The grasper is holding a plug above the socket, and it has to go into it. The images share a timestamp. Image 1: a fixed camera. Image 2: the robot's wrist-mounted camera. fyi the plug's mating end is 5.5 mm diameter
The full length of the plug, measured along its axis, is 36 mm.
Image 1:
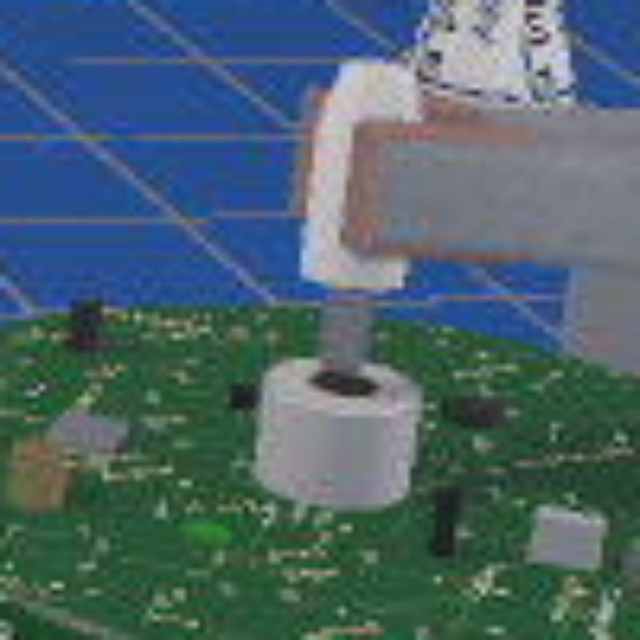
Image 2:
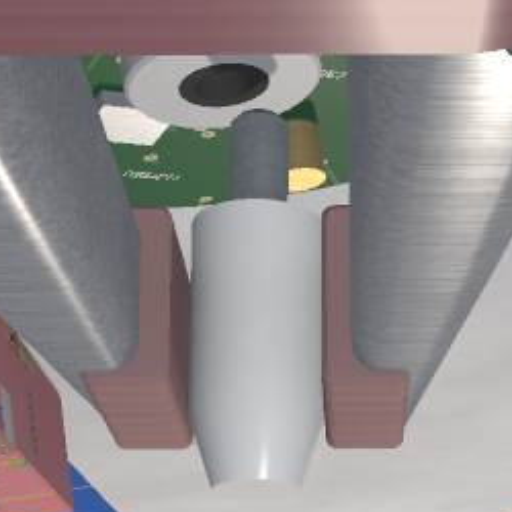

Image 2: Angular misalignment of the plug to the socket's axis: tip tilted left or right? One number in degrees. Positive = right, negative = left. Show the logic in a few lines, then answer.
Tip at [259, 118]
30 mm back along its center line: [256, 423]
If it were straight, that would be at [302, 423]
The difference has a component of 45.4 px left
At about 10.99 px/mm, that's 45.4 / 10.99 = 4.1 mm
Its back end leans asin(4.1 / 30) = 8° that way, so its tip points right
Answer: +8
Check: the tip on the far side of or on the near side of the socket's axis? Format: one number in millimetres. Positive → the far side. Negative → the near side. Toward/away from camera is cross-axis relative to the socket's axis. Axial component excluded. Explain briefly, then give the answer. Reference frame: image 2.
Image 2: tip at [259, 118], socket at [224, 85]
Image 1: tip at [339, 370], socket at [344, 384]
Let g be the gap along the axis, d the offset away from image 2's camera, and s the offset to the right in image 2
s ≈ 2.9 mm
In image 2 it looks 3.3 mm out along the axis: 0.89 g + 0.45 d = 3.3
In image 1 it looks -0.8 mm across the axis (right is positive): -0.94 d + 0.34 s = -0.8
Solving: g = 2.7 mm, d = 1.9 mm
Answer: +1.9
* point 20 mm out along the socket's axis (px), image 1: [366, 224]
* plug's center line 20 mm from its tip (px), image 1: [361, 203]
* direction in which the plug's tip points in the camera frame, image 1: [-0.13, 0.99, 0.03]
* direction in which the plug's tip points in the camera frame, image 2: [-0.01, -0.98, 0.21]
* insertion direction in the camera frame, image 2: [-0.14, -0.98, 0.17]
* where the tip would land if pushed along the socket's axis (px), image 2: [255, 90]
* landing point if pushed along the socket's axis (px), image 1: [336, 392]
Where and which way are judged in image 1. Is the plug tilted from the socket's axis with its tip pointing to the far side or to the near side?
near side
